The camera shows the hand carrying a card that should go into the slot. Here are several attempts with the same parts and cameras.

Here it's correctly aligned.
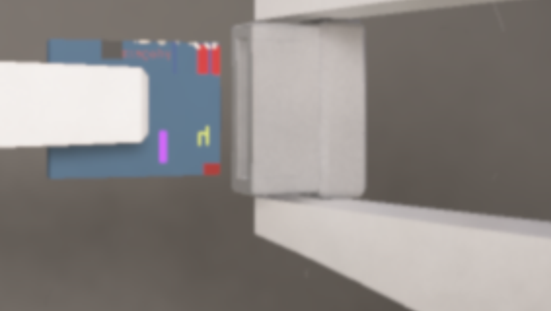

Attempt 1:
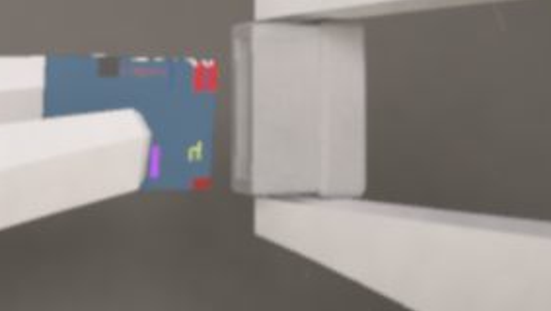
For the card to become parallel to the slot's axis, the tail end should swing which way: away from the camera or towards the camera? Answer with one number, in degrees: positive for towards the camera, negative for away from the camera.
-0.3

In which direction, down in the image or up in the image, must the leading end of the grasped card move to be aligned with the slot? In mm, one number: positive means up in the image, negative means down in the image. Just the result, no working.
2.8

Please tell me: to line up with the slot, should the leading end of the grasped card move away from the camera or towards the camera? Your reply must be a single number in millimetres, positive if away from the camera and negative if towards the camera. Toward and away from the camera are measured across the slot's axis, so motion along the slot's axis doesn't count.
-1.8
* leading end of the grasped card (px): (212, 124)
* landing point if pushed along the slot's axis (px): (238, 124)
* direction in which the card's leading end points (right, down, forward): [0.95, 0.01, 0.30]

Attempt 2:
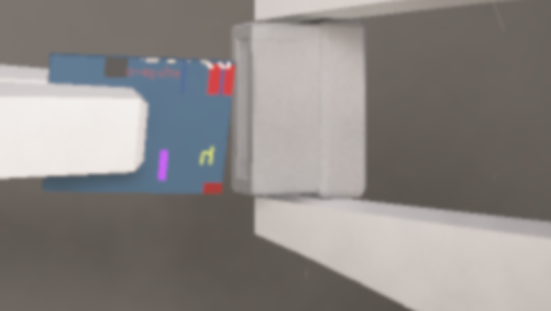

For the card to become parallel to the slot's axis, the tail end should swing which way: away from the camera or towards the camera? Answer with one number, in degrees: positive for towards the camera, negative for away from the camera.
7.3

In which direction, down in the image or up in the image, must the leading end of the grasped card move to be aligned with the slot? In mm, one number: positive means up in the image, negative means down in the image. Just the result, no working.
3.4

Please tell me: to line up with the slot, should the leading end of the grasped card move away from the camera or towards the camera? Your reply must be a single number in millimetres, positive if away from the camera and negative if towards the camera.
6.5
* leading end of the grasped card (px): (227, 127)
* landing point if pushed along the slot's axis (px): (257, 127)
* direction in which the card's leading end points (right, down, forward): [0.98, 0.03, 0.17]

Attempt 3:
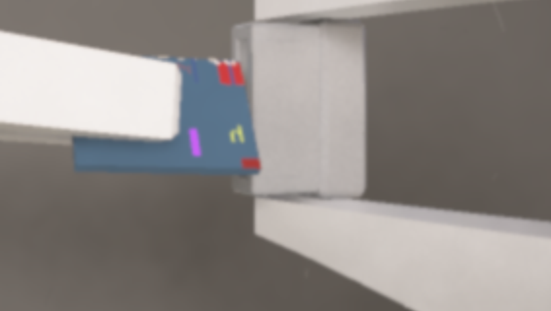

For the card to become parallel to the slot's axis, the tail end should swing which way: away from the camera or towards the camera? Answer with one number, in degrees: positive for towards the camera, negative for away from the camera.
7.3

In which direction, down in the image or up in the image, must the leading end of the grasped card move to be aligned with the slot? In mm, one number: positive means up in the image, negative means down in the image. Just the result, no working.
1.3

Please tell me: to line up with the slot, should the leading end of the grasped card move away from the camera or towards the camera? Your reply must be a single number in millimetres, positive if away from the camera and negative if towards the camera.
6.0
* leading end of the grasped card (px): (249, 116)
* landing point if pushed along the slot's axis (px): (256, 115)
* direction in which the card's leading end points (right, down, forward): [0.98, 0.04, 0.17]

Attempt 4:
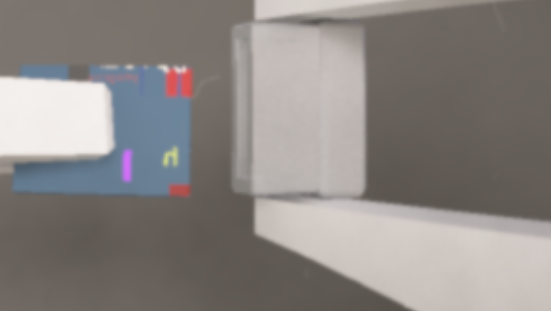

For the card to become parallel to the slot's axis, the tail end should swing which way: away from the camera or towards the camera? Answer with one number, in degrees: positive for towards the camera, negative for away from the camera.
22.3

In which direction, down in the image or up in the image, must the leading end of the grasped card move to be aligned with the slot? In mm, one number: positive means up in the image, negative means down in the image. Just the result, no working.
4.2
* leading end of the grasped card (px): (190, 131)
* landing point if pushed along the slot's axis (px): (242, 131)
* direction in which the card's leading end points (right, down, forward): [1.00, 0.02, -0.09]

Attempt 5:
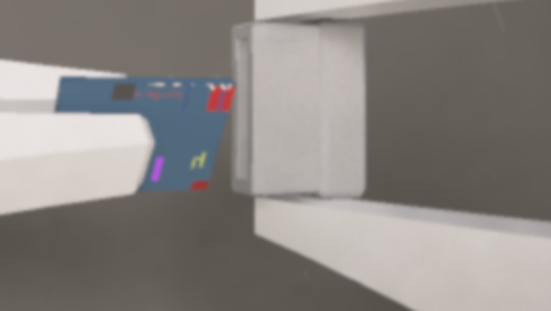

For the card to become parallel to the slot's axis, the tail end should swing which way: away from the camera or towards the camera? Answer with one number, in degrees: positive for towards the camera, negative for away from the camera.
0.0

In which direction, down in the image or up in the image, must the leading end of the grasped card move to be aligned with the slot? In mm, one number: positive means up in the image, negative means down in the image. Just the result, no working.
5.0

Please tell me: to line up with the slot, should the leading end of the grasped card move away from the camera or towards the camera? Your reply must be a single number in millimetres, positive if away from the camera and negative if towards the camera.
-1.6
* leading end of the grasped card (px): (219, 135)
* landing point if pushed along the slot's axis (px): (238, 135)
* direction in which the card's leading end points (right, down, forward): [0.95, 0.00, 0.30]

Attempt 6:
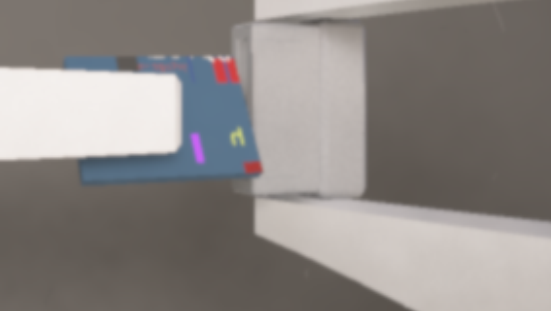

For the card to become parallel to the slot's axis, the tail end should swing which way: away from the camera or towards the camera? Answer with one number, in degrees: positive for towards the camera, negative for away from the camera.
1.5

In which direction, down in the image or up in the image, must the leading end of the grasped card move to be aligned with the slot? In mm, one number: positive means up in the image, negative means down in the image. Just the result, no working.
1.1

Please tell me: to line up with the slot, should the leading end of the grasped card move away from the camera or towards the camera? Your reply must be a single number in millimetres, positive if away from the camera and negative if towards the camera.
5.5
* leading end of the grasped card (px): (246, 114)
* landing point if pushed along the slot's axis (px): (255, 114)
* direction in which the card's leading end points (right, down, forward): [0.96, -0.02, 0.27]
